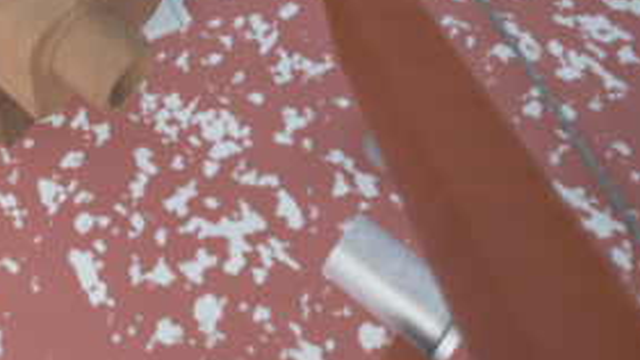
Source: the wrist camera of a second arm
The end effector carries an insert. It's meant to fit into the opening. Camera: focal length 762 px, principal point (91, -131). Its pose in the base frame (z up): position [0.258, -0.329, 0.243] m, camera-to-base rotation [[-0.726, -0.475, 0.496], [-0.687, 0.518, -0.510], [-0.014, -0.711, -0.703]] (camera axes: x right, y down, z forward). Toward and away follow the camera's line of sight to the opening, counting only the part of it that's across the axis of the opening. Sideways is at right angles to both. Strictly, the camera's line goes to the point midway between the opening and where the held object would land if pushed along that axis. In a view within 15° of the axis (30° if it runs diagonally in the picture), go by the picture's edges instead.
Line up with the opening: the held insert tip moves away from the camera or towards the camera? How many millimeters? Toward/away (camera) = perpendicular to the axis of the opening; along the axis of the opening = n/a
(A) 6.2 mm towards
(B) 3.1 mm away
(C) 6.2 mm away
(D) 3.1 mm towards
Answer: C
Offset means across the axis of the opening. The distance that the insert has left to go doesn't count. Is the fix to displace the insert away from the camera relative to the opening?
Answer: Yes
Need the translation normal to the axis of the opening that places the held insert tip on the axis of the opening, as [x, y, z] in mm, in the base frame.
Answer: [0.0, -1.4, -6.2]
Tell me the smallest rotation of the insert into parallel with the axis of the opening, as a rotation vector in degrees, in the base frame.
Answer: [0, 0, 0]
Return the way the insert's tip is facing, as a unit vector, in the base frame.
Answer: [1.00, 0.01, 0.00]
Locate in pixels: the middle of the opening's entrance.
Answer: (130, 81)
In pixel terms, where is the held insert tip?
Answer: (340, 240)
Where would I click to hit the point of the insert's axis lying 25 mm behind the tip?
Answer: (453, 330)
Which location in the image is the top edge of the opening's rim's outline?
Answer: (148, 55)
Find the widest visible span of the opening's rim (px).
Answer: 64 px
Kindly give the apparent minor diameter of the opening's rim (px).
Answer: 20 px
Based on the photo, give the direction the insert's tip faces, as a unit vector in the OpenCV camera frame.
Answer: [-0.74, -0.47, 0.49]
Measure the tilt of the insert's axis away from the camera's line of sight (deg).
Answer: 89°
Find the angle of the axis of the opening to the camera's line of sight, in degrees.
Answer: 72°
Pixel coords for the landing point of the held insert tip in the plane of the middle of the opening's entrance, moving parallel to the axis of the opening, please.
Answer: (126, 72)
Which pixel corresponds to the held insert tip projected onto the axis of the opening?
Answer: (337, 246)
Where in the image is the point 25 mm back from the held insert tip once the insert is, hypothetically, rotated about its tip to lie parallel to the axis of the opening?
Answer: (453, 330)
